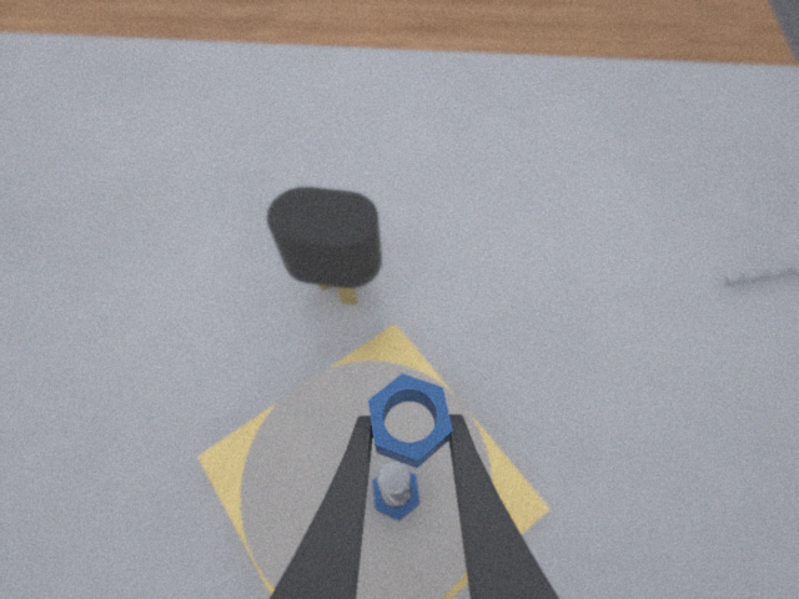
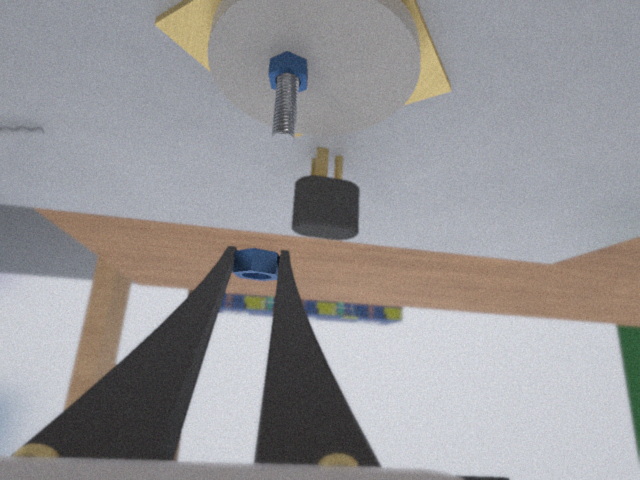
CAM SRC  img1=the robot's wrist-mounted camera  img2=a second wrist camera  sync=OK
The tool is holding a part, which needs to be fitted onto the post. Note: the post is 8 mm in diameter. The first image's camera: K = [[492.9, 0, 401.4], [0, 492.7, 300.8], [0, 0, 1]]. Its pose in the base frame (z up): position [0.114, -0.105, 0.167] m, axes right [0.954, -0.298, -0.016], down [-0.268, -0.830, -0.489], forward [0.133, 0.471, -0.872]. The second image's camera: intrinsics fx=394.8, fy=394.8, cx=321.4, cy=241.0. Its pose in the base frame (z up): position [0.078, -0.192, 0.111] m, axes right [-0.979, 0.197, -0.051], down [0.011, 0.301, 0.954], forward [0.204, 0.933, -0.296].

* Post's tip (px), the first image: (393, 476)
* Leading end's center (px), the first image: (409, 426)
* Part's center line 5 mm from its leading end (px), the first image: (409, 418)
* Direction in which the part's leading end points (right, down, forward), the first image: [0.01, 0.49, 0.87]
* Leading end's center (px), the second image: (259, 254)
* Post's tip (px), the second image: (282, 139)
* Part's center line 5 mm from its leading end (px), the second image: (257, 270)
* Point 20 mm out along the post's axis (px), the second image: (277, 195)
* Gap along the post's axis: 39 mm
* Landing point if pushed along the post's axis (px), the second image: (270, 141)
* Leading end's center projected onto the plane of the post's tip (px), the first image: (409, 468)
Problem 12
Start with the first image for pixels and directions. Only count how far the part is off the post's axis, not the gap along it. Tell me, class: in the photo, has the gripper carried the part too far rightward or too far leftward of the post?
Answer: It has carried it too far rightward.
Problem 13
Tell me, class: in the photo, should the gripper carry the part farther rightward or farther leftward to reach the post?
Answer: It should carry it farther leftward.
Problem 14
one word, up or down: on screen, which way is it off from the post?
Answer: up
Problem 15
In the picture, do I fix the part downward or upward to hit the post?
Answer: Fix it downward in the picture.
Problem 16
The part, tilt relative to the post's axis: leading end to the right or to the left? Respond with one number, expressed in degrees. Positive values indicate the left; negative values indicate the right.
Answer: 1
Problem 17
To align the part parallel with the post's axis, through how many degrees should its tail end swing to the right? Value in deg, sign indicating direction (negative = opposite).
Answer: -1
